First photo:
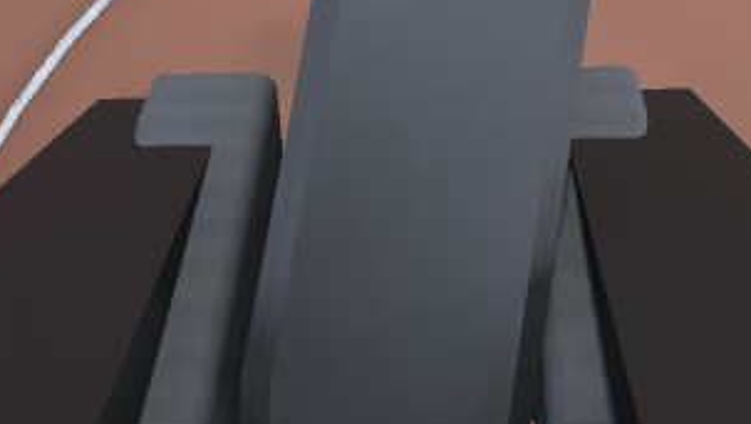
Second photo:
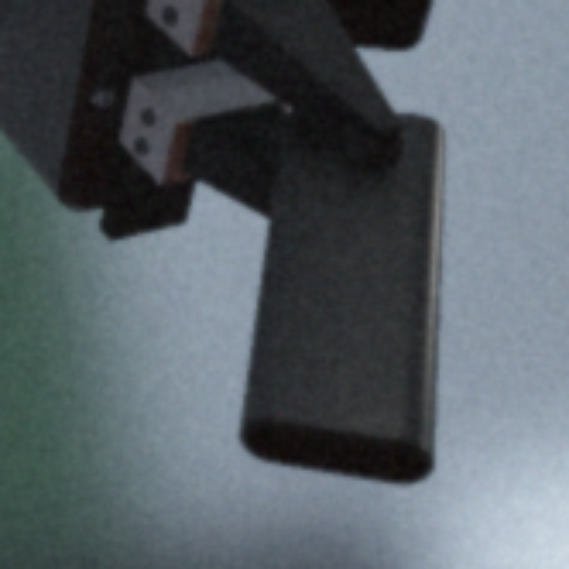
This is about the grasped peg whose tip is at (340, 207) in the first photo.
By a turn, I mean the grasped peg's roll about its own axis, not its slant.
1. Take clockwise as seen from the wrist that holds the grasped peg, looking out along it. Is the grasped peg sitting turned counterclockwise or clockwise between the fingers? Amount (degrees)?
clockwise, 10.3 degrees
